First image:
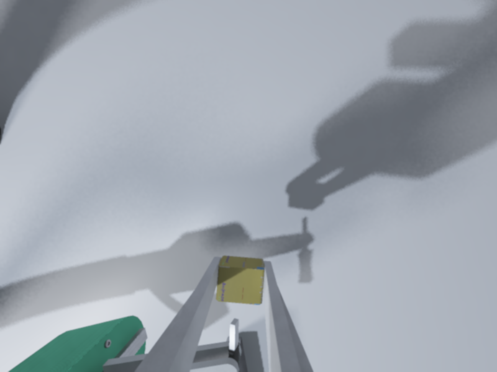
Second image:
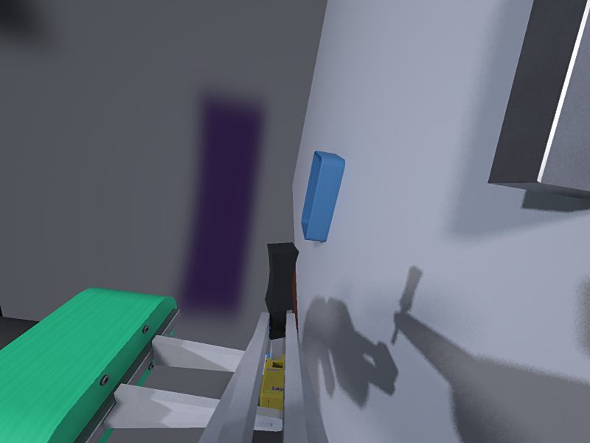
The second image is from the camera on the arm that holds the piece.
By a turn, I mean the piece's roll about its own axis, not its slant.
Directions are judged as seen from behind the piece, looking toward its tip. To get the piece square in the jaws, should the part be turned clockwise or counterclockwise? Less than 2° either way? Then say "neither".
clockwise
